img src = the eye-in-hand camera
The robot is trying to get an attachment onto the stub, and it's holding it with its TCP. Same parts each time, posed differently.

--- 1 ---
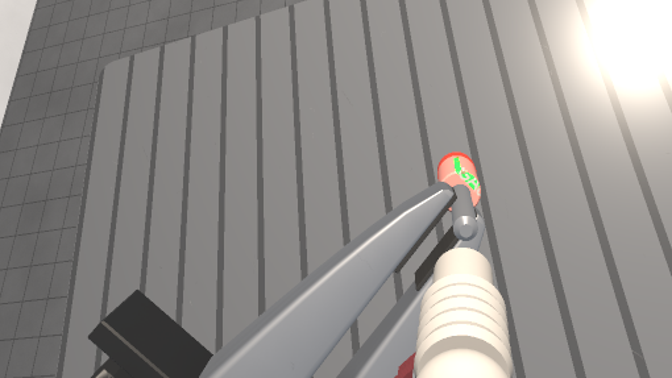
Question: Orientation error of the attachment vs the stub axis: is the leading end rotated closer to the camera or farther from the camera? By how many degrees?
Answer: Closer, 9°

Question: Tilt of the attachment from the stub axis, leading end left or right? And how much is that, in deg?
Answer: Right, 5°

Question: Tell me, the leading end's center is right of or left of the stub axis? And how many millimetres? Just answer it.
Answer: Left, 2 mm

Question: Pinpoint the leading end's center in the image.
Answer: (463, 274)

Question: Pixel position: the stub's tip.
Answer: (466, 230)

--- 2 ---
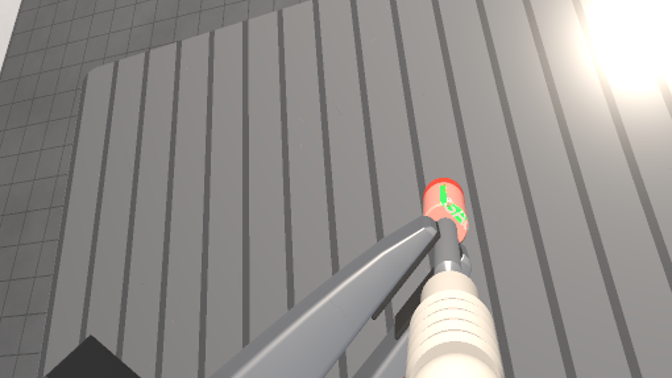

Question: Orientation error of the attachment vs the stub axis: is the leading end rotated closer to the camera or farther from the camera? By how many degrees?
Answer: Closer, 1°

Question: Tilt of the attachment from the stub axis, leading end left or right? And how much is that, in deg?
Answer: 0°

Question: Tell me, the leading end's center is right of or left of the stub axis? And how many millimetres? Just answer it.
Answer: 0 mm

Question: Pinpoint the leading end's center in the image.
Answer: (449, 299)

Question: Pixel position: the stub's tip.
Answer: (448, 278)

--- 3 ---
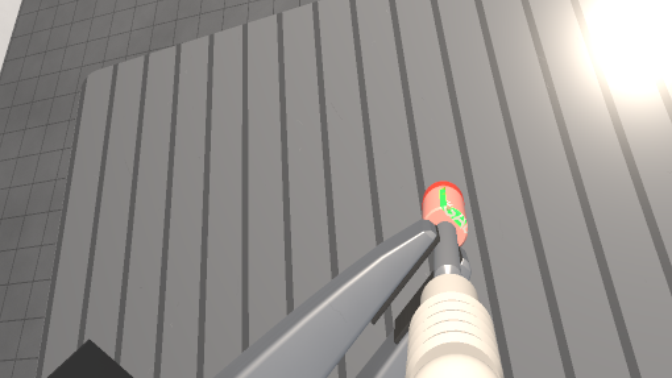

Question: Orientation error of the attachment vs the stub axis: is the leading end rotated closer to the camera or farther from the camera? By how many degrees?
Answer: 0°

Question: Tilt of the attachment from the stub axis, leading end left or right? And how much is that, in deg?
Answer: 0°

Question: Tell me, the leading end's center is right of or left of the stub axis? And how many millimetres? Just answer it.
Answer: 0 mm

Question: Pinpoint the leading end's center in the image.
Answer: (449, 302)

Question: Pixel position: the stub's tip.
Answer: (448, 282)

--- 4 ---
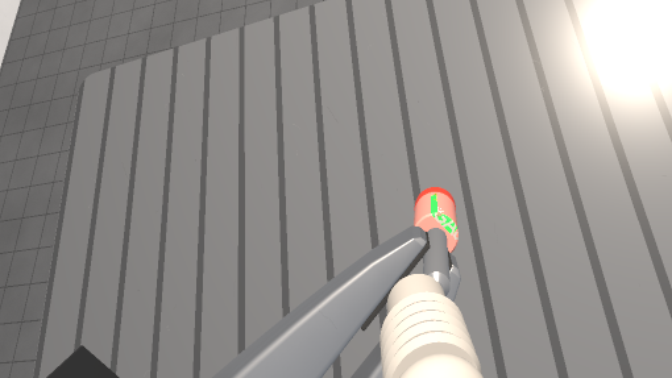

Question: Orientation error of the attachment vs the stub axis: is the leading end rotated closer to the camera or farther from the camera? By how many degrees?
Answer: 0°

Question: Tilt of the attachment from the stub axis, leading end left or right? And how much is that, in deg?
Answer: Left, 9°

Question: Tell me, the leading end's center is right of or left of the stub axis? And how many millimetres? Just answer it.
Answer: Left, 5 mm

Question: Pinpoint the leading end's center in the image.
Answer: (416, 303)

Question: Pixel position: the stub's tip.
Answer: (436, 289)

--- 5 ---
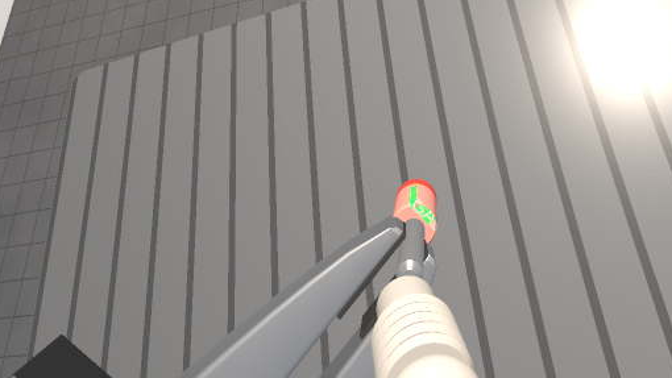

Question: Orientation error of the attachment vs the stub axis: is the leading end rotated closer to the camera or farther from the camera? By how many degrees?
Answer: Farther, 1°

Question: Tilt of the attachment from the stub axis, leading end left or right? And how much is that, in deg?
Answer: Left, 11°

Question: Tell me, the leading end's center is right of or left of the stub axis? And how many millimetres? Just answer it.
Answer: 0 mm

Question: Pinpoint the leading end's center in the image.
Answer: (405, 305)

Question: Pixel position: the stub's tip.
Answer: (409, 277)

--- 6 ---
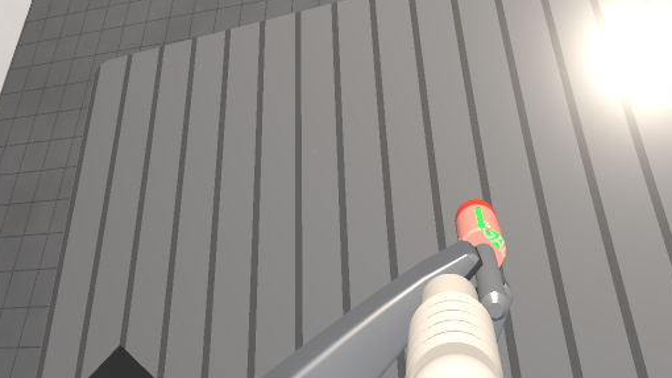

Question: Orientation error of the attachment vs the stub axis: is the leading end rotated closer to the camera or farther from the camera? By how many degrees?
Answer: 0°

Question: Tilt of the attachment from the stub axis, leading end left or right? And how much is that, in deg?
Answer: 0°

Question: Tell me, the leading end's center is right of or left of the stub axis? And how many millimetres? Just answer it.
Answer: Left, 11 mm

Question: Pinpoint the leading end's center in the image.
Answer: (449, 302)

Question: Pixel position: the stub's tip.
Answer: (495, 310)

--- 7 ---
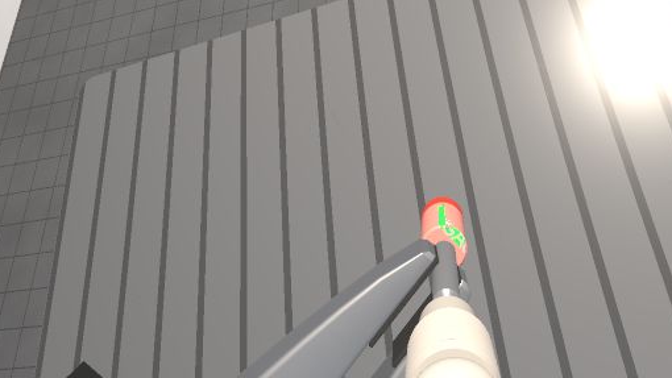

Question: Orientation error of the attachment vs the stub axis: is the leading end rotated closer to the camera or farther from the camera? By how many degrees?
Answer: Farther, 8°

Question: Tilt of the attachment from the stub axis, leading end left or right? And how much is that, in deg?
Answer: Left, 1°

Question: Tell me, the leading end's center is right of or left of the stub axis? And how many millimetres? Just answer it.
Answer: 0 mm

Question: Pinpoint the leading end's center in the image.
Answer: (447, 327)

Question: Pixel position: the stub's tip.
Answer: (446, 307)

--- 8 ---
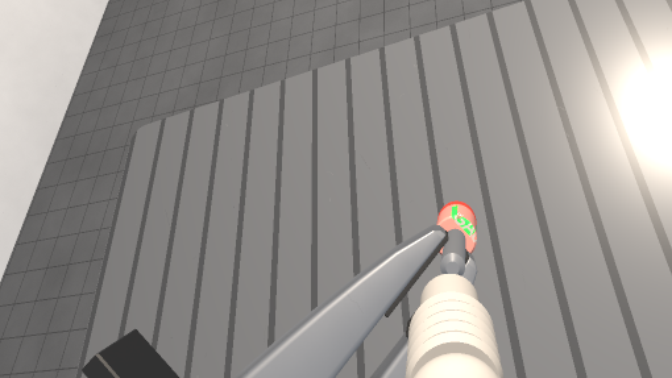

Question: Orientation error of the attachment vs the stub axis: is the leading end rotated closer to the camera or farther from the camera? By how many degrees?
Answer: Closer, 8°

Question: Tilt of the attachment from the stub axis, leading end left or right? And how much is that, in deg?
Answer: Left, 5°

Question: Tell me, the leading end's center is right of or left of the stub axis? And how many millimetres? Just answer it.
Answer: 0 mm

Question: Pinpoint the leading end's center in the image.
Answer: (449, 302)

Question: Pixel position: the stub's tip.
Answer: (452, 268)
